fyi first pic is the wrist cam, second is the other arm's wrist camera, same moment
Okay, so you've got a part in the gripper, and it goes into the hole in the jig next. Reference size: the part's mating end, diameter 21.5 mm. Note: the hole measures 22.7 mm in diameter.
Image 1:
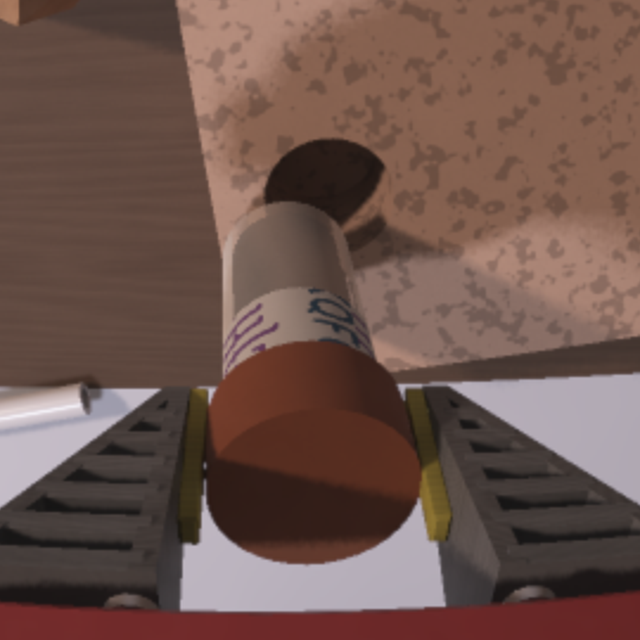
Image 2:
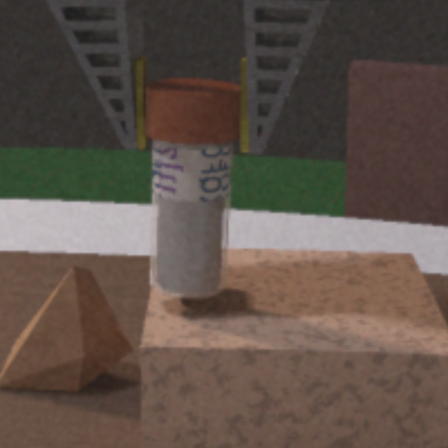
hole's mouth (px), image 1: [329, 199]
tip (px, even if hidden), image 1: [285, 255]
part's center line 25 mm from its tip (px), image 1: [295, 337]
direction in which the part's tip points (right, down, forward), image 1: [-0.04, -0.47, 0.88]
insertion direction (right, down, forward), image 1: [0.00, -0.46, 0.89]
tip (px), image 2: [188, 287]
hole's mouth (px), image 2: [218, 299]
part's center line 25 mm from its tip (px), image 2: [190, 202]
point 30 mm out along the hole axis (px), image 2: [219, 200]
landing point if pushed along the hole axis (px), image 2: [188, 307]
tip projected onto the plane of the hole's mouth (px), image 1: [284, 239]

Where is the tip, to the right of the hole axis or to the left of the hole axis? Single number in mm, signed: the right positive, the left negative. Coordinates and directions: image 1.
-8.5

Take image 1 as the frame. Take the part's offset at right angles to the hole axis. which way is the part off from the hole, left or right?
left

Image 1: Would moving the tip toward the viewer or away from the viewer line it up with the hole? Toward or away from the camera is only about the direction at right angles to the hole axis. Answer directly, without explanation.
toward

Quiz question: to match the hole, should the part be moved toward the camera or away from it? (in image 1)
Toward it
